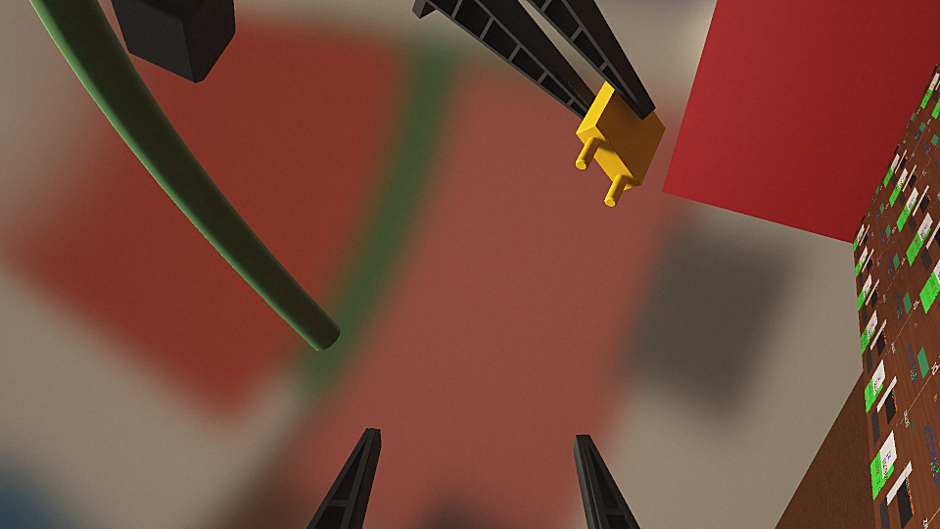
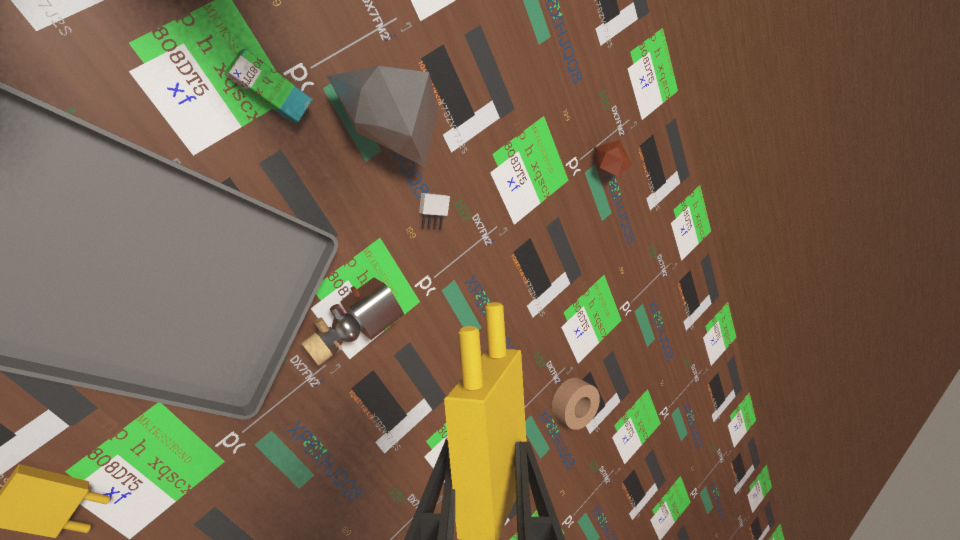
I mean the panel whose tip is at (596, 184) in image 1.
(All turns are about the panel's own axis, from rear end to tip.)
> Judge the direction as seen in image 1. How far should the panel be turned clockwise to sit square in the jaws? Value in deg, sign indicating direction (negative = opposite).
-18
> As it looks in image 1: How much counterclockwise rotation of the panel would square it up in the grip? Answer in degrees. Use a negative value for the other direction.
18
